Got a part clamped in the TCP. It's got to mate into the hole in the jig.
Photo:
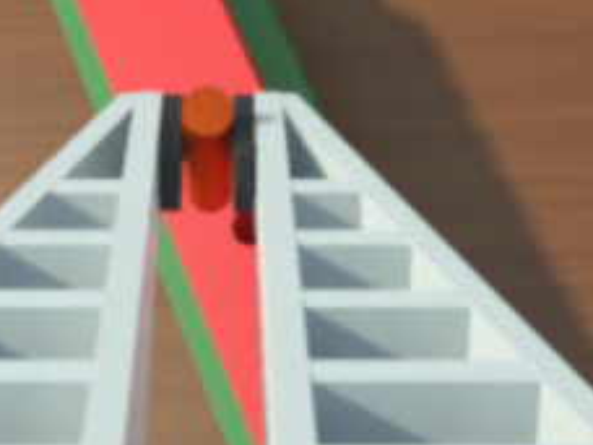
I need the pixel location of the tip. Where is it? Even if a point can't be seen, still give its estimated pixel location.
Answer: (209, 191)

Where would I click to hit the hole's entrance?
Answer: (252, 225)

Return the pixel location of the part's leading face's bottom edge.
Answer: (209, 213)

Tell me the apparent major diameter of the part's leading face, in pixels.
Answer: 44 px

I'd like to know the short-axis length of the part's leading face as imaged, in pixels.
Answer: 42 px

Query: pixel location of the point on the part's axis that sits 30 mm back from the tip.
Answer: (207, 117)

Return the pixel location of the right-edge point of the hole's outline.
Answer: (274, 223)

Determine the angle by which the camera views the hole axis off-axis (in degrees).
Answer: 25 degrees

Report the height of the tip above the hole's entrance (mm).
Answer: 10.7 mm

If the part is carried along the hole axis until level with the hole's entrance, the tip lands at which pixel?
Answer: (233, 223)

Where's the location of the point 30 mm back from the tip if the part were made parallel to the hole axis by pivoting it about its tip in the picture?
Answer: (131, 85)

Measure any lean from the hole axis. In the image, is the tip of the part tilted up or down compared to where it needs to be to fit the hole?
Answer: up

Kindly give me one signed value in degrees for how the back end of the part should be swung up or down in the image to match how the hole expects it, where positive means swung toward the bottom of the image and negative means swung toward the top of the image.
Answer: -7°

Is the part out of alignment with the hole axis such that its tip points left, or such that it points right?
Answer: Left

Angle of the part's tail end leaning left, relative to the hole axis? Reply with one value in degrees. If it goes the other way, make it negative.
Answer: -15

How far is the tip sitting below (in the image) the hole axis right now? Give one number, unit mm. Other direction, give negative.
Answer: -0.5

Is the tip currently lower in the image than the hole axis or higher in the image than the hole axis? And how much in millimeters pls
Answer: Higher, 0.5 mm

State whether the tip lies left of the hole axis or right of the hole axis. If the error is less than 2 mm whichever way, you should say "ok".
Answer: Left

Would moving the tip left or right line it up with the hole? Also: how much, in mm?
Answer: Right, 2.5 mm
